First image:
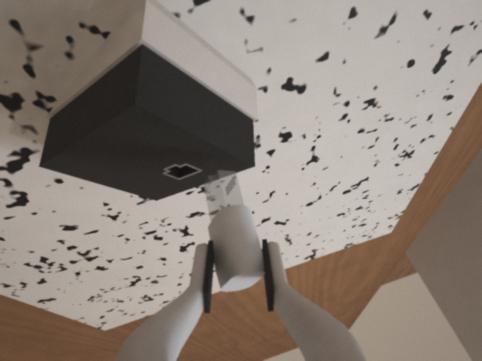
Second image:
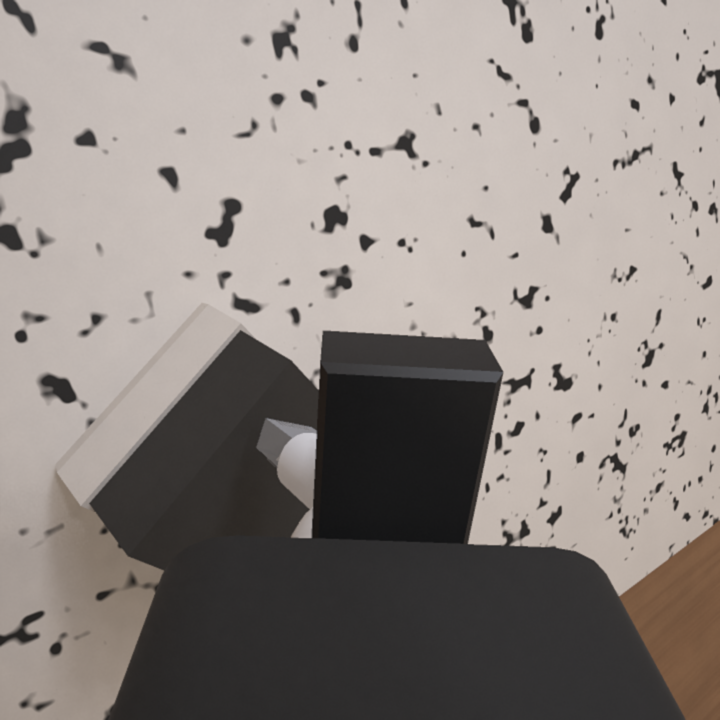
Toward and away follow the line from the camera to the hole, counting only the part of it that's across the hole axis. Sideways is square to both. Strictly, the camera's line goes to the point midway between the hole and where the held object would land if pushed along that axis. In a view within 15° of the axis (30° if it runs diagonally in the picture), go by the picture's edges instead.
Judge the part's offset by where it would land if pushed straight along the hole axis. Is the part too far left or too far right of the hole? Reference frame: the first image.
right
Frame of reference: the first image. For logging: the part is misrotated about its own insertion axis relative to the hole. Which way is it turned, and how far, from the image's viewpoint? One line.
counterclockwise 25.3 degrees
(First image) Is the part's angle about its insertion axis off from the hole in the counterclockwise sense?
Yes.
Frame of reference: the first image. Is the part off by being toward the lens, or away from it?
Toward the lens, 13.9 mm.
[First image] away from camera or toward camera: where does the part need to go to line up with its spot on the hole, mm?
away from camera, 13.9 mm
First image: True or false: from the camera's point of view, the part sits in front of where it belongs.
True
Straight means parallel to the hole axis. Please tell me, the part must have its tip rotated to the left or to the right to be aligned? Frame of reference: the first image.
To the right.
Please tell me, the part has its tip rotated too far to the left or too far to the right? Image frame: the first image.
Too far to the left.
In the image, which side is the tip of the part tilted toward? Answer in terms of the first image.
Left
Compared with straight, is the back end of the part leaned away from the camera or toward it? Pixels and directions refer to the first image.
Toward the camera
